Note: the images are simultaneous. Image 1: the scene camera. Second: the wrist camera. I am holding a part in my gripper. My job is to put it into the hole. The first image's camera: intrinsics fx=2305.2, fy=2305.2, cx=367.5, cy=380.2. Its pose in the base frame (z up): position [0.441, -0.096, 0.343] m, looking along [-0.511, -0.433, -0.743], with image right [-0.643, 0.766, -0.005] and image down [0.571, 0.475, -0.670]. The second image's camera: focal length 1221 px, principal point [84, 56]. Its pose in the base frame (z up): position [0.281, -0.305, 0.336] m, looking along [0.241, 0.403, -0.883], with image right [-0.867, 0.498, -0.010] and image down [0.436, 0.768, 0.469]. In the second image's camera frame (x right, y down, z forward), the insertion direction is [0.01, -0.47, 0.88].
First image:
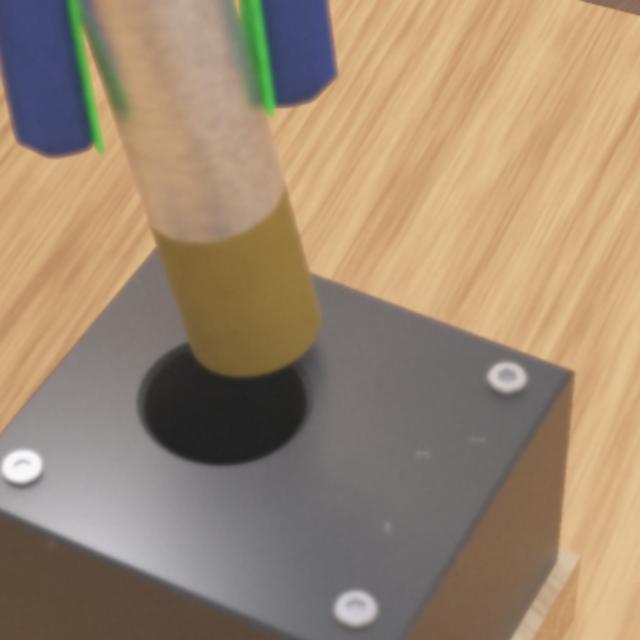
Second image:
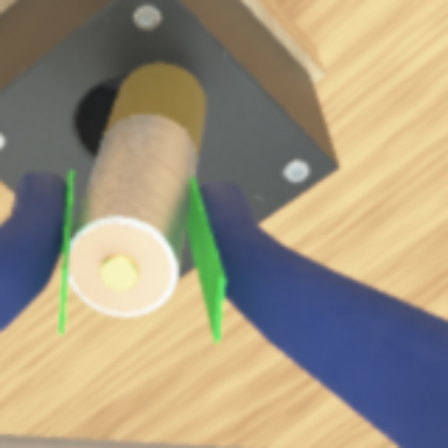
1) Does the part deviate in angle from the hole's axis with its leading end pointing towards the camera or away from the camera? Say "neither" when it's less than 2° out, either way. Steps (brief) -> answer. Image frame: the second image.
Leading end at [162, 103]
50 mm back along its center line: [120, 269]
If it were straight, that would be at [180, 304]
The difference has a component of 34.3 px towards the camera
At about 6.37 px/mm, that's 34.3 / 6.37 = 5.4 mm
Its rear end leans asin(5.4 / 50) = 6° that way, so its leading end points away from the camera
=> Away
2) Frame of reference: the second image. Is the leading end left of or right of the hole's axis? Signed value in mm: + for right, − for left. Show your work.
Leading end at [162, 103], hole at [127, 125]
Gap along the axis ≈ 2.7 mm
Pushed straight in, it lands at [161, 94]
Its miss has a component of 35.9 px right
Scale that way ≈ 6.09 px/mm
Offset = 35.9 / 6.09 = 5.9 mm
=> 5.9
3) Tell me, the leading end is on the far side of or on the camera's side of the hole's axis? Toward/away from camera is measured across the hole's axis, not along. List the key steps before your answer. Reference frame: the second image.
The second image: leading end at [162, 103], hole at [127, 125]
The first image: leading end at [256, 330], hole at [225, 398]
Let g be the gap along the axis, d the offset away from the second image's camera, and s the offset to the right in the second image
s ≈ 5.9 mm
In the second image it looks -3.3 mm out along the axis: 0.52 g + 0.85 d - 0.02 s = -3.3
In the first image it looks 7.0 mm out along the axis: 0.67 g - 0.7 d + 0.24 s = 7.0
Solving: g = 2.7 mm, d = -5.4 mm
=> Camera's side
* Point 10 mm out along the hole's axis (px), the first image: [220, 333]
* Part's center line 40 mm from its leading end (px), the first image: [164, 31]
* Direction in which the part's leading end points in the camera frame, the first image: [0.18, 0.69, 0.70]
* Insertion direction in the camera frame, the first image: [0.00, 0.67, 0.74]
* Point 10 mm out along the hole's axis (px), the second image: [128, 157]
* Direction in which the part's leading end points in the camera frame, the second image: [0.16, -0.38, 0.91]
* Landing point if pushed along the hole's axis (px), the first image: [257, 347]
